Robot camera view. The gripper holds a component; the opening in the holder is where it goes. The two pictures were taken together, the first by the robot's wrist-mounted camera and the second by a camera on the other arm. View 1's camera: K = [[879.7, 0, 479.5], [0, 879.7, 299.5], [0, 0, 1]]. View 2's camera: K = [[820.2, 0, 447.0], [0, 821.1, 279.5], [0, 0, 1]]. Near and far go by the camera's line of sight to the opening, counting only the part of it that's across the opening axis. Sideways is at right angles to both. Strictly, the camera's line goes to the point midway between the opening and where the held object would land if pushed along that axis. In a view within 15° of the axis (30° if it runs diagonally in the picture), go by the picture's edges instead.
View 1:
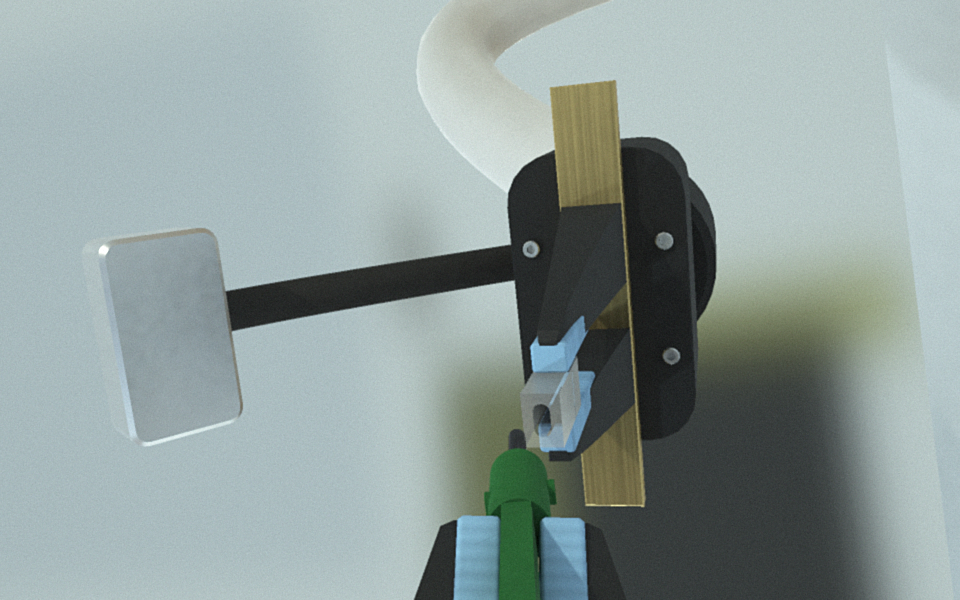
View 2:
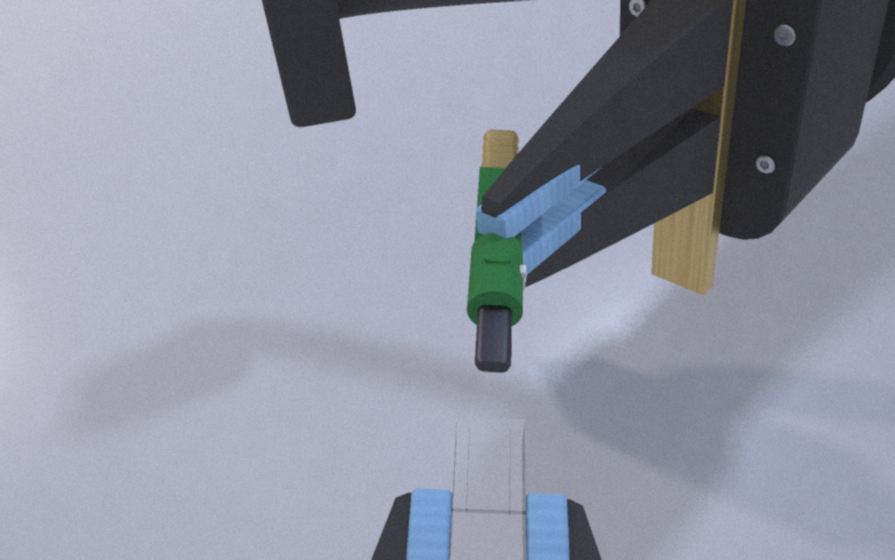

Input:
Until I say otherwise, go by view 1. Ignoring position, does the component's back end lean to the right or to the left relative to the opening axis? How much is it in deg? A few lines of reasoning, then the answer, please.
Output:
Tip at (517, 443)
30 mm back along its center line: (519, 523)
If it were straight, that would be at (476, 521)
The difference has a component of 39.3 px to the right
At about 6.78 px/mm, that's 39.3 / 6.78 = 5.8 mm
Its back end leans asin(5.8 / 30) = 11° that way, so its tip points to the left
So: 11° right
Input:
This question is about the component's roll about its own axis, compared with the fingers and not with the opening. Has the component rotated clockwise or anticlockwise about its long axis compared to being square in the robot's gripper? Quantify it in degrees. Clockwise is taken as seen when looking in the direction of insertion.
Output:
8° anticlockwise
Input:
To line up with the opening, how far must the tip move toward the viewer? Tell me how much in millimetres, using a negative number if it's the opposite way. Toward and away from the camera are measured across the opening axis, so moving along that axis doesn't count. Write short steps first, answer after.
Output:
View 1: tip at (517, 443), opening at (542, 420)
View 2: tip at (492, 367), opening at (489, 429)
Let g be the gap along the axis, d the offset away from view 1's camera, and s the offset to the right in view 1
s ≈ -2.1 mm
In view 1 it looks 5.6 mm out along the axis: 0.41 g + 0.91 d + 0.01 s = 5.6
In view 2 it looks 10.4 mm out along the axis: 0.88 g + 0.23 d - 0.41 s = 10.4
Solving: g = 10.5 mm, d = 1.5 mm
So: 1.5
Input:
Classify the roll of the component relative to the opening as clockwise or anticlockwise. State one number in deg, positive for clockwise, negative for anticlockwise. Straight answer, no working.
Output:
-1
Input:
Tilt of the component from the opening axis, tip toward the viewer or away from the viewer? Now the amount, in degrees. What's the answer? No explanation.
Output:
5° away
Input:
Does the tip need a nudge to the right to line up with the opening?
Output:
yes
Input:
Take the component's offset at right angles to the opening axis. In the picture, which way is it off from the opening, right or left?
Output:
left
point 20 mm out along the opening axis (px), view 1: (520, 463)
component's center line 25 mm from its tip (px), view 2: (496, 274)
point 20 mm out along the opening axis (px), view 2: (491, 329)
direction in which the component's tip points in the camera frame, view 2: [-0.07, 0.63, -0.77]
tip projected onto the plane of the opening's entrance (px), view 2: (491, 422)
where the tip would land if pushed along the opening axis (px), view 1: (529, 422)
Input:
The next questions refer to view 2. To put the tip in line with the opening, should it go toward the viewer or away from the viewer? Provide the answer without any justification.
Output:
away
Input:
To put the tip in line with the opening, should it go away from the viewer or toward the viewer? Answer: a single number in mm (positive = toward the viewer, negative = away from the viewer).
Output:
-2.6
